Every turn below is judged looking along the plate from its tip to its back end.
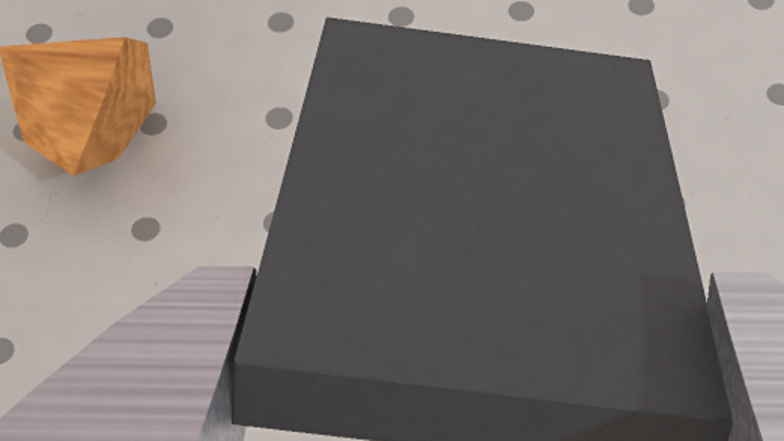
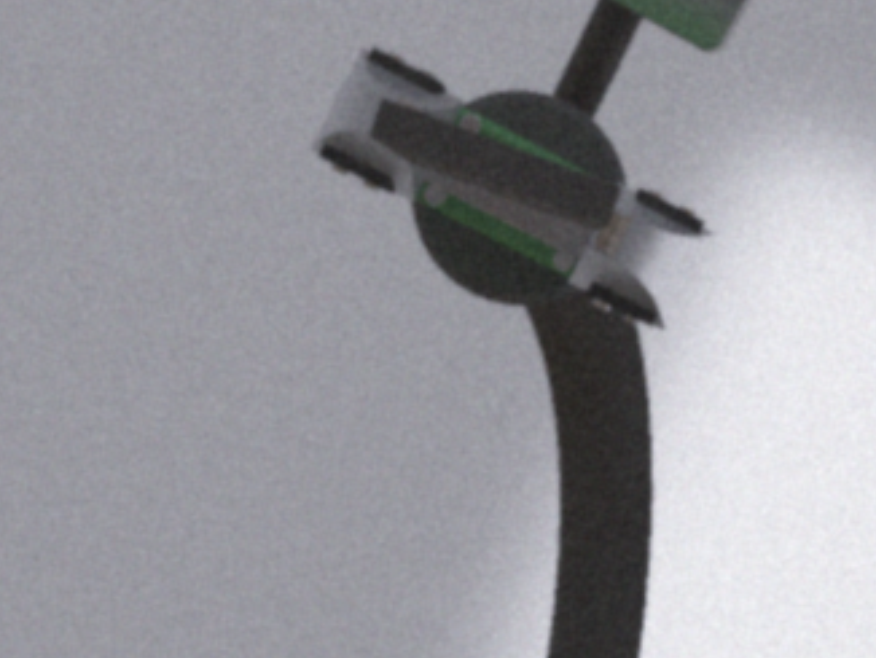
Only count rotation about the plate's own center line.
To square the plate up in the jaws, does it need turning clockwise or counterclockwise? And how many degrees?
clockwise, 7°
